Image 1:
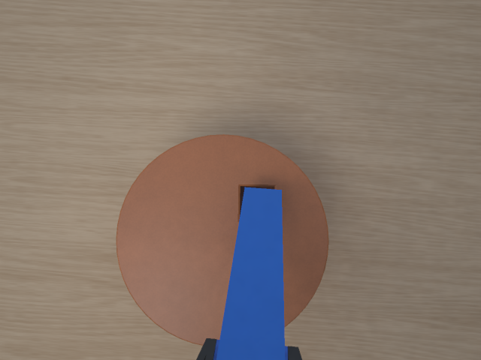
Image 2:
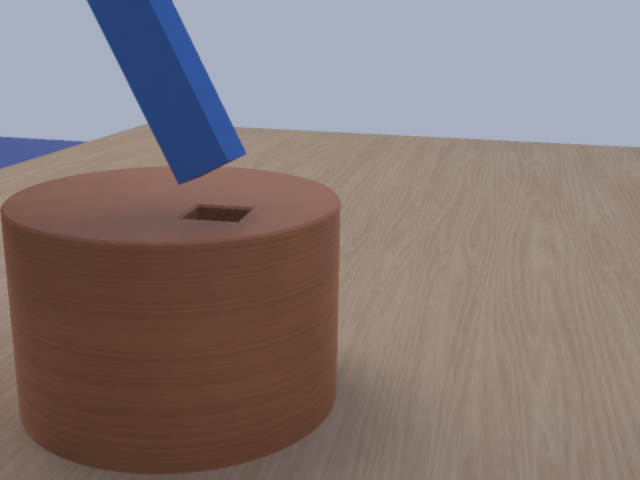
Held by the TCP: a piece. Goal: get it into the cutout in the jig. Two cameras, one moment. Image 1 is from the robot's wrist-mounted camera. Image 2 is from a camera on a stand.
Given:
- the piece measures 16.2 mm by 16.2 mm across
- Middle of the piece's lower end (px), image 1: (262, 204)
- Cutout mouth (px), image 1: (257, 203)
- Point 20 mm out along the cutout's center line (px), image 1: (258, 205)
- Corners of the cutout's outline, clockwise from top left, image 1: (240, 185), (274, 186), (274, 221), (239, 220)
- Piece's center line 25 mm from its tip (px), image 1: (259, 236)
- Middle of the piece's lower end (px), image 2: (213, 169)
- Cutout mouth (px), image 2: (216, 212)
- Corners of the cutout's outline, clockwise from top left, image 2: (178, 217), (197, 204), (251, 207), (236, 221)
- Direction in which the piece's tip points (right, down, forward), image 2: [0.43, 0.90, 0.10]
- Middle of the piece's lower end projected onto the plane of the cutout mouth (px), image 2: (214, 214)
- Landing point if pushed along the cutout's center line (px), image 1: (260, 203)
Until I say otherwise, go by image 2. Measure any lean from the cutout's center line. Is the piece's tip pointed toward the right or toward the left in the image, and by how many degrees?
Toward the right, 25°
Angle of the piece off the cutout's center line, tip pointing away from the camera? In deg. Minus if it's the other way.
-13
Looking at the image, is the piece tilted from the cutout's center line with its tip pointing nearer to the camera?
Yes
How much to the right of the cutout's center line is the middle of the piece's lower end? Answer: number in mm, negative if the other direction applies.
-0.5
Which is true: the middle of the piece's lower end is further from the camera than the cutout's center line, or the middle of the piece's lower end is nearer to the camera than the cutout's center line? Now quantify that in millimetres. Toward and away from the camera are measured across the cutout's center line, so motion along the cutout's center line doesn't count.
Nearer, 1.7 mm
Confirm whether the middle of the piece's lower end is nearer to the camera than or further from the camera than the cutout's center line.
Nearer
